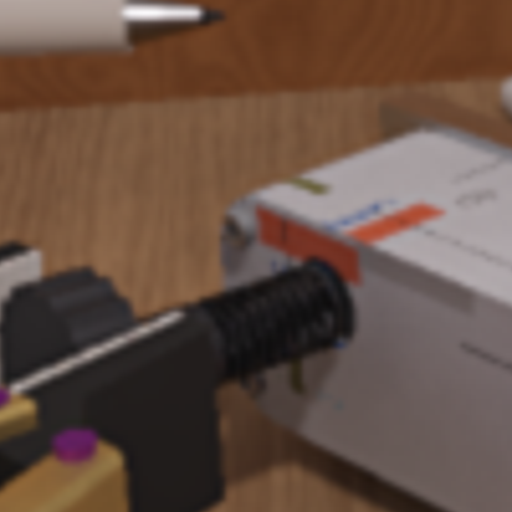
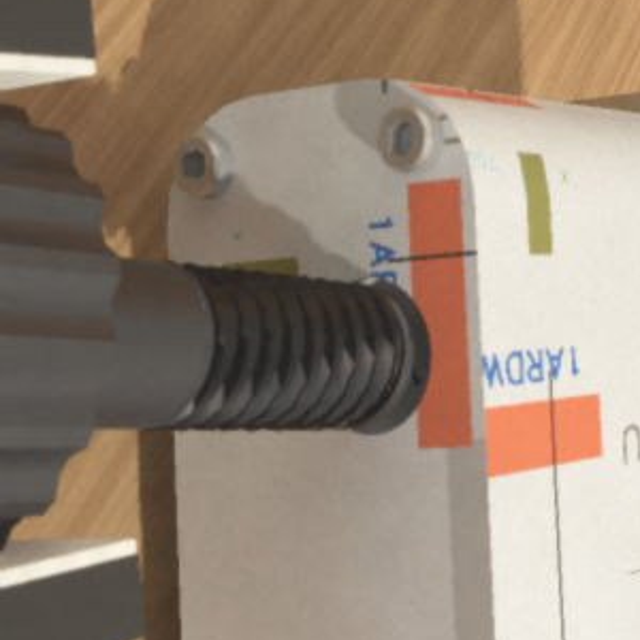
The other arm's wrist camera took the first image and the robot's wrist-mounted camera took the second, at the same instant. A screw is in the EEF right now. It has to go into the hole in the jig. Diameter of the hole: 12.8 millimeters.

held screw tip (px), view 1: (320, 305)
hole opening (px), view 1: (324, 302)
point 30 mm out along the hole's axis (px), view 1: (138, 381)
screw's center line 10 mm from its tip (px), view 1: (256, 327)
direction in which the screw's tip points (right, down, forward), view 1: [0.77, -0.20, 0.61]
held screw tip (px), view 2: (361, 356)
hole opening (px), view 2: (370, 356)
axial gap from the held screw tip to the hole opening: 0.7 mm
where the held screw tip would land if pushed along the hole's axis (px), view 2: (368, 356)
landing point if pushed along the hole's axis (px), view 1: (324, 303)
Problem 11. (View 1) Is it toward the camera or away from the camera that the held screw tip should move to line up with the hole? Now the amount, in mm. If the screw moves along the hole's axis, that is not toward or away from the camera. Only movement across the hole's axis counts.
toward, 0.1 mm
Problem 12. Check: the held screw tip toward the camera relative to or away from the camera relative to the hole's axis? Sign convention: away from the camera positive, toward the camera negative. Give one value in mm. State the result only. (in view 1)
0.1
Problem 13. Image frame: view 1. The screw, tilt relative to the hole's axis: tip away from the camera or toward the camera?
toward
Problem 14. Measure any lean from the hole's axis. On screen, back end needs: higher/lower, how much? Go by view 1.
Lower, 4°
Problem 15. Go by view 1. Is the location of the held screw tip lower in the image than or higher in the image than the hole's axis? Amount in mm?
lower, 0.1 mm
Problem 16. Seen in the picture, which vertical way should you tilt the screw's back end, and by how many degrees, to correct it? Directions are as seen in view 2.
Down, 6°
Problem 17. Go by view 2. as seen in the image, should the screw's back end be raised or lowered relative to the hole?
it should be lowered.
